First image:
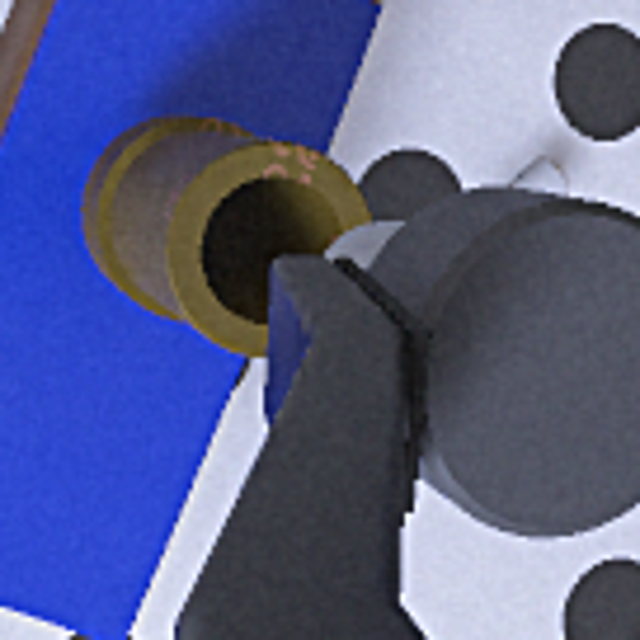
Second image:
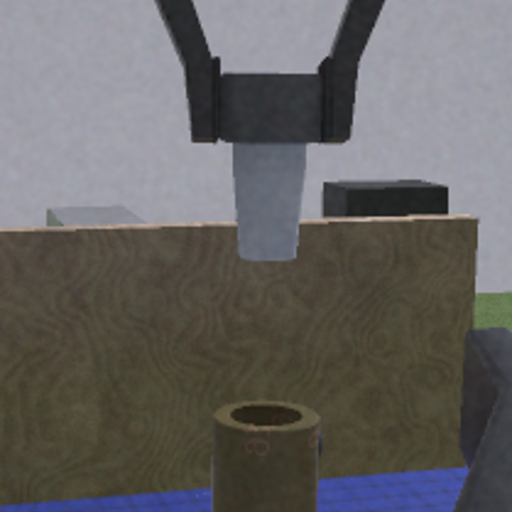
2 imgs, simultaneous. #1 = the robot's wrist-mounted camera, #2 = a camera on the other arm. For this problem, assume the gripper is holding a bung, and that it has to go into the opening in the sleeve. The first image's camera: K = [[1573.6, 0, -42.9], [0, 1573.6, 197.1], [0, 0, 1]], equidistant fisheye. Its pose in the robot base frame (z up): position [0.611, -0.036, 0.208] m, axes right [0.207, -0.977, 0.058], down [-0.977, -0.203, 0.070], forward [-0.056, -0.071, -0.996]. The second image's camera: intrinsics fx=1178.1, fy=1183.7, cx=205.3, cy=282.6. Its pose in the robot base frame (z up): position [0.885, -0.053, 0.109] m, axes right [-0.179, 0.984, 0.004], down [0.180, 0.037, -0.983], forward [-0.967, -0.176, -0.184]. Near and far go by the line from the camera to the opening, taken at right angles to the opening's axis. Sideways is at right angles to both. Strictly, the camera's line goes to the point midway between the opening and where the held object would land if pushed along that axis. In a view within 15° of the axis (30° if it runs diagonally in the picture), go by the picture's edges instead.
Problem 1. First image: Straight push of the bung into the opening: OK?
Yes. It's lined up and straight, so slide it straight in.
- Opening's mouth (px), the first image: [273, 250]
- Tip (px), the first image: [379, 292]
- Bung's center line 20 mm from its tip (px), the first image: [452, 323]
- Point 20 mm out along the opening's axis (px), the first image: [319, 269]
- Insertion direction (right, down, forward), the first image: [-0.06, -0.07, 1.00]
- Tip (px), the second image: [267, 256]
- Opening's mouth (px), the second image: [266, 415]
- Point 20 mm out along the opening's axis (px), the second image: [267, 337]
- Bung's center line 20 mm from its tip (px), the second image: [269, 174]
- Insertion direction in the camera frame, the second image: [0.00, 0.98, 0.18]
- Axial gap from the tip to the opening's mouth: 40.2 mm
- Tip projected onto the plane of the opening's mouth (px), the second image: [265, 415]
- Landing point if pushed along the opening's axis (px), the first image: [274, 250]
